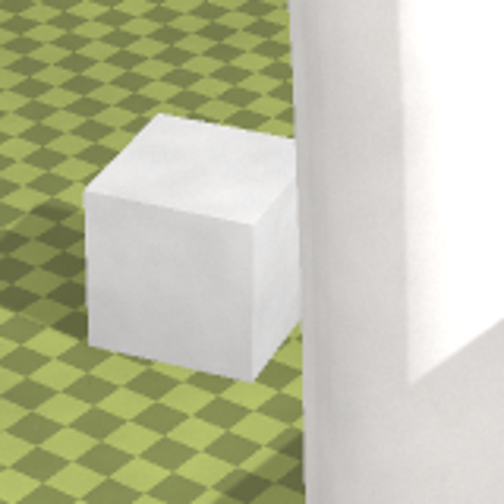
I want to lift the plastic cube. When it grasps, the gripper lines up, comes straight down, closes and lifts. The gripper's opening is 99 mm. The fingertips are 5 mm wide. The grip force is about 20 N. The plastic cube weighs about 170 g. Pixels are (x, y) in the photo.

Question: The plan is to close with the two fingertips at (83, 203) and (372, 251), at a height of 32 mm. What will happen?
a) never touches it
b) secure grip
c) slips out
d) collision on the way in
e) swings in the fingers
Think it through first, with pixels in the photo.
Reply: Way in: clear.
The fingers overlap it by 25 mm from their tips.
Width at the pads: 57 mm
Once gripped, the pads press on it about 5° from head-on.
Weight: about 170 g
Center of mass: (204, 245), 8 mm horizontally from the middle of where it's gripped
The pads can hold that.
Answer: b
